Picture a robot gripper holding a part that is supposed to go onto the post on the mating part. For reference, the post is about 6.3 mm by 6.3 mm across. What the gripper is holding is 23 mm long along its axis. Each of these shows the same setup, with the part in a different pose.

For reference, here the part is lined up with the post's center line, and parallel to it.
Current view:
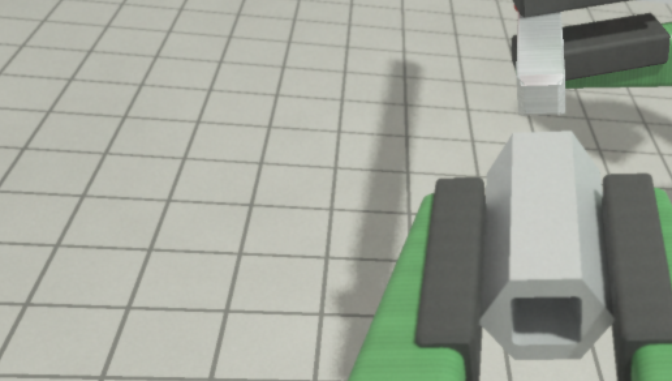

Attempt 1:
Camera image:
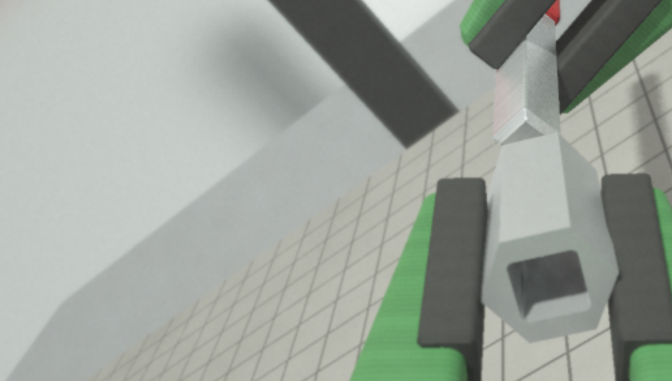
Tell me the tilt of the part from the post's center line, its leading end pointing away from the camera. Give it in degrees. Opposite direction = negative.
14

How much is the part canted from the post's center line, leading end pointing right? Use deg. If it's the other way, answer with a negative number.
-1

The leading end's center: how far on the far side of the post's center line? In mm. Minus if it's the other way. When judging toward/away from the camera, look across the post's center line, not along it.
0.4

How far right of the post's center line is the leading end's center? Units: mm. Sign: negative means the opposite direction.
1.8

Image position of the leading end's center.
(541, 181)

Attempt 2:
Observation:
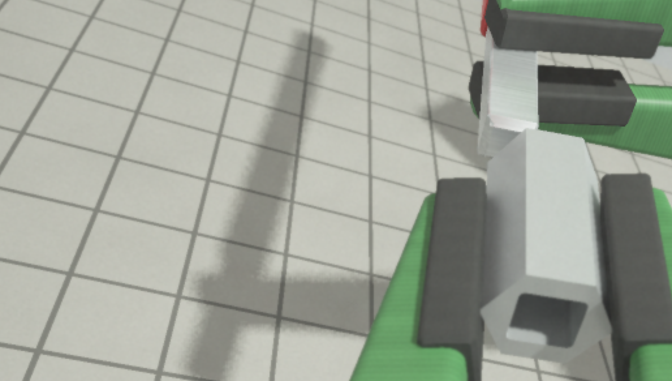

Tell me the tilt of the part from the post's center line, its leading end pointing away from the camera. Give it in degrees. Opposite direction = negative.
0

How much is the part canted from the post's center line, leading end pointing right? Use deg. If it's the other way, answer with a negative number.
0

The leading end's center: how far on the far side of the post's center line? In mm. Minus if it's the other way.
0.9

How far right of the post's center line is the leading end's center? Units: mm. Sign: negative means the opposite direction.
4.3

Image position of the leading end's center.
(543, 170)

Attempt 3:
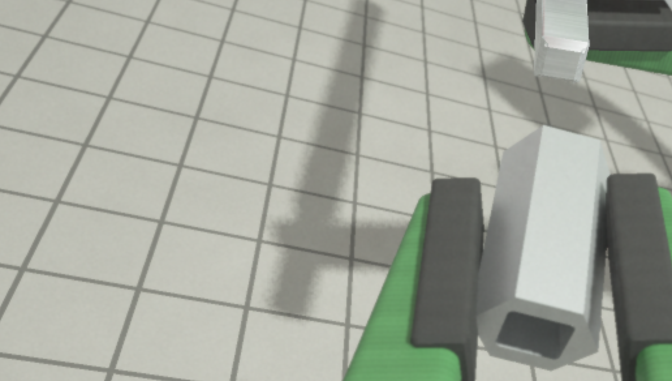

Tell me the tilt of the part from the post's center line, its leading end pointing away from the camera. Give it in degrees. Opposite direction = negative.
-7

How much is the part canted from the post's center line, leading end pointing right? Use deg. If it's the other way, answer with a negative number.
6

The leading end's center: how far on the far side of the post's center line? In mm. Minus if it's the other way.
1.9

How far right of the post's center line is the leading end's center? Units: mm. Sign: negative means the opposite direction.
-0.4

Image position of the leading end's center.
(558, 164)

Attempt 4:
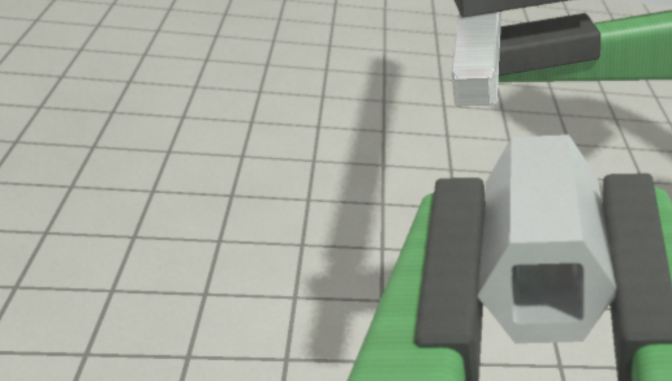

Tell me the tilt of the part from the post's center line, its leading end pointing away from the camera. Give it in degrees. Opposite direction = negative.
11

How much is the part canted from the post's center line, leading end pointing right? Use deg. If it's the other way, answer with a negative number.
0

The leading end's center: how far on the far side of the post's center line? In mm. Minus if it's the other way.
-4.7

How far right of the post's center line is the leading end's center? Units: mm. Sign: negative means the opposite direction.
9.1

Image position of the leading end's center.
(541, 179)

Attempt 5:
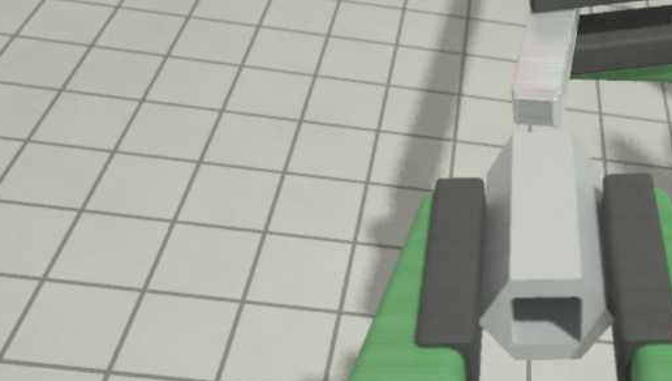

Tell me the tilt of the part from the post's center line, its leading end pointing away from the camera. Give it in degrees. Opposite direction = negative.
10

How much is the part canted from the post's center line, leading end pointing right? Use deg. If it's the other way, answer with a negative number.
-7

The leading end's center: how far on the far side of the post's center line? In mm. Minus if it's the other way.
-1.1

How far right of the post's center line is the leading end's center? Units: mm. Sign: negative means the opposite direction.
2.1

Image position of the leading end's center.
(543, 170)

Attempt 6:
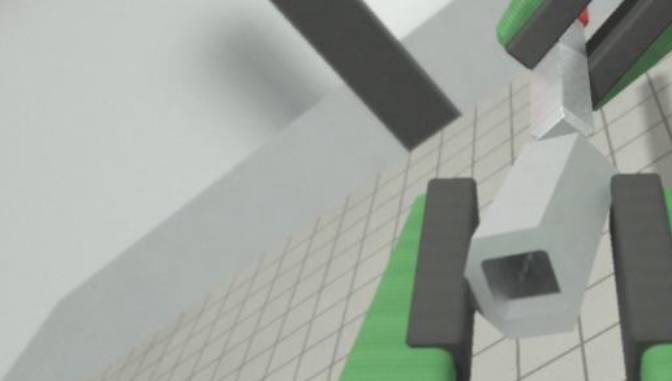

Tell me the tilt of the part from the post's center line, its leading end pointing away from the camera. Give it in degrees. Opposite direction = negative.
14

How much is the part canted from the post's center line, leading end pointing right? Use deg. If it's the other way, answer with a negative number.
11

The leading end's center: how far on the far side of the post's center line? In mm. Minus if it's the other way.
-3.6

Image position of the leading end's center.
(566, 181)

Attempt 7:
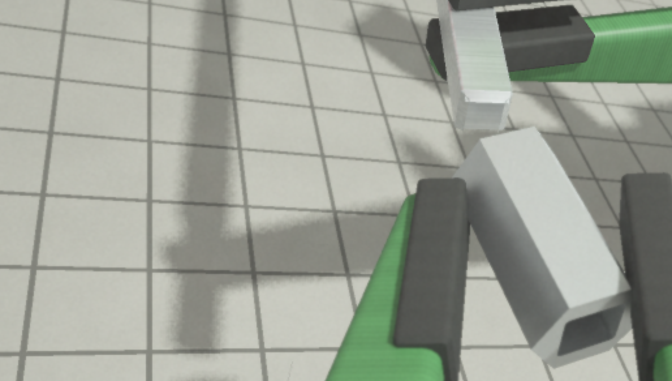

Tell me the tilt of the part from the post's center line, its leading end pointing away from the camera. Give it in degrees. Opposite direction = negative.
-4

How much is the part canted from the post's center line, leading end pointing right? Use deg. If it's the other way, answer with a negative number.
-14

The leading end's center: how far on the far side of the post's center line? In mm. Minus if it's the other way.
1.5

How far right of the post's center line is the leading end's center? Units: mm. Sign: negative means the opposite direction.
1.0

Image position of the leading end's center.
(502, 165)
